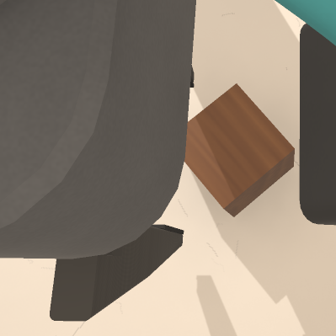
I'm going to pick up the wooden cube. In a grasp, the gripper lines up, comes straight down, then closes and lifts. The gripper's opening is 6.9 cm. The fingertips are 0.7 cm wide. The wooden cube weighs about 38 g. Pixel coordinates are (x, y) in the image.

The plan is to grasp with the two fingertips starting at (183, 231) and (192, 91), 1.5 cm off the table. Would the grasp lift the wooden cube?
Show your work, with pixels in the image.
Way in: clear.
The fingers overlap it by 2.5 cm from their tips.
They meet a corner or a slope.
That's too steep for friction to hold.
Answer: No
